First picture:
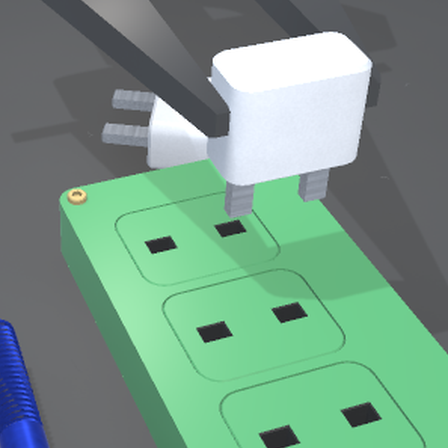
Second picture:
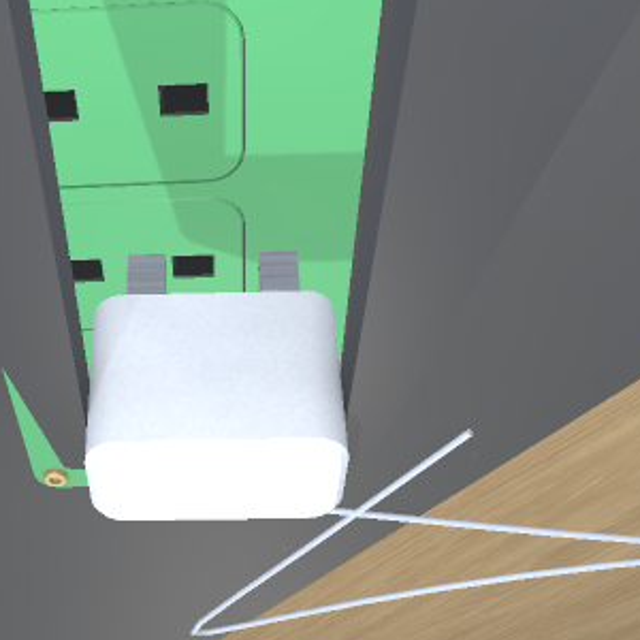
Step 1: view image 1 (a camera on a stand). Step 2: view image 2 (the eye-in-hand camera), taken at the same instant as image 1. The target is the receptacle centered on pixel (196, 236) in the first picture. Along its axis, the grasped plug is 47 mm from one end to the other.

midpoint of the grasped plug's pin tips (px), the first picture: [274, 204]
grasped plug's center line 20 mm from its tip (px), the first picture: [281, 145]
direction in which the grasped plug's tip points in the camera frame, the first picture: [0.02, 0.80, 0.59]
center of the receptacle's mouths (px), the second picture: [118, 103]
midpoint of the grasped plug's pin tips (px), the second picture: [212, 259]
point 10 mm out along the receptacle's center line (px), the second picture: [115, 142]
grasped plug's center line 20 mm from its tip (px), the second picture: [213, 348]
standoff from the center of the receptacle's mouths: 20.3 mm
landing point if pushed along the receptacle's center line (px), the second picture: [211, 179]
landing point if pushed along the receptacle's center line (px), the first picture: [268, 260]

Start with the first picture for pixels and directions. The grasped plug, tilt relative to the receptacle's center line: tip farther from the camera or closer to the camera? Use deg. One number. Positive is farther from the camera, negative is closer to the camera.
0

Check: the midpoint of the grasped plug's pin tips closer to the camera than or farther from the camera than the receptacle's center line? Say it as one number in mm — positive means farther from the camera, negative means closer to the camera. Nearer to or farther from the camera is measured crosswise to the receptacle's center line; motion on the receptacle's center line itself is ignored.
-7.2

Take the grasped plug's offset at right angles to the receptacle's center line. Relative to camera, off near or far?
Near

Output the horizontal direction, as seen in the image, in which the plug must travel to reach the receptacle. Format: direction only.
left
